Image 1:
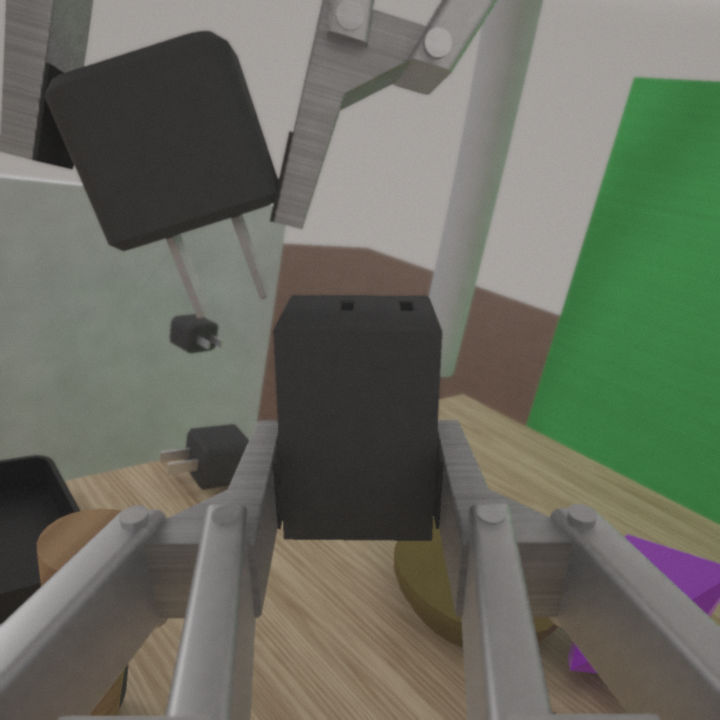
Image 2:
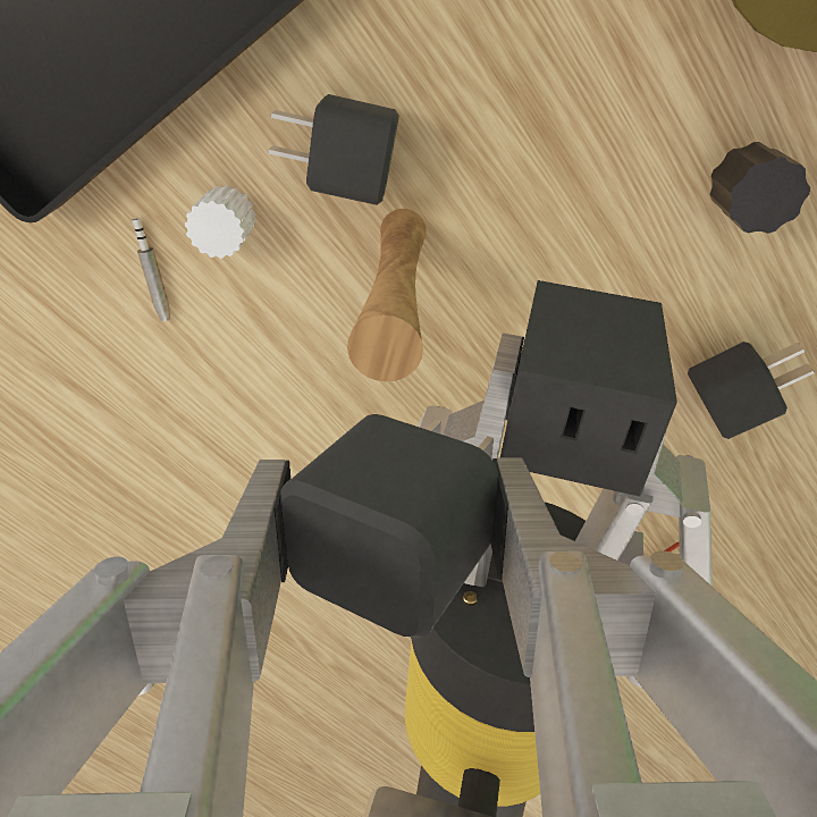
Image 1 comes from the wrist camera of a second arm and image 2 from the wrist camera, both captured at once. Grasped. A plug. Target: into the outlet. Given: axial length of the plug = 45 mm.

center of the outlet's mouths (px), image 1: [376, 305]
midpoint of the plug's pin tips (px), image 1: [234, 305]
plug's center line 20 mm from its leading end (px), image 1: [197, 205]
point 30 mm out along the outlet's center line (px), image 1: [378, 156]
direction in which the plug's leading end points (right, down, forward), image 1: [0.29, 0.91, 0.31]
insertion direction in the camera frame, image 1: [0.00, 0.94, 0.34]
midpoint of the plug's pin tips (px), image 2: [463, 439]
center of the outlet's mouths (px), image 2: [603, 430]
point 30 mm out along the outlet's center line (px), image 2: [602, 528]
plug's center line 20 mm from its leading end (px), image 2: [419, 488]
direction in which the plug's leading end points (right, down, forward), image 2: [0.50, -0.45, 0.74]
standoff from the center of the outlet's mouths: 2.2 mm
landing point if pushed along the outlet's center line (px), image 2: [465, 434]
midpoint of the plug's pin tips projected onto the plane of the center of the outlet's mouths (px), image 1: [235, 316]
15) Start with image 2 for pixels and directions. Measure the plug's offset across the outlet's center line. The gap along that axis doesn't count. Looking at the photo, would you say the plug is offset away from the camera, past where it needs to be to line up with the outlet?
Yes
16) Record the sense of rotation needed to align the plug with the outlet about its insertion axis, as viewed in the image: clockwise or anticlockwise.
clockwise
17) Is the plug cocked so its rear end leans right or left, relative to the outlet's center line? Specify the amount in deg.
17° left
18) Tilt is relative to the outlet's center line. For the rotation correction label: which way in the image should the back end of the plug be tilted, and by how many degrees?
Right, 17°
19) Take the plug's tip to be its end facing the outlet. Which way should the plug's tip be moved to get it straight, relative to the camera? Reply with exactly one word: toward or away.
toward
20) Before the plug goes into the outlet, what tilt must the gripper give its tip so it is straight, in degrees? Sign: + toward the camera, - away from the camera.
+2°
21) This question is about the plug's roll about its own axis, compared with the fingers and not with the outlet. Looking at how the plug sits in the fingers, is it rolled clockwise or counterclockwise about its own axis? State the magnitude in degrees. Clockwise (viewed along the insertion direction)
0°
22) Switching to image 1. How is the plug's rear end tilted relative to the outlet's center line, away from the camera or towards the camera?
away
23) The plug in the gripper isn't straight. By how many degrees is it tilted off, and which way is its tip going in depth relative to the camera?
3°, tip toward the camera
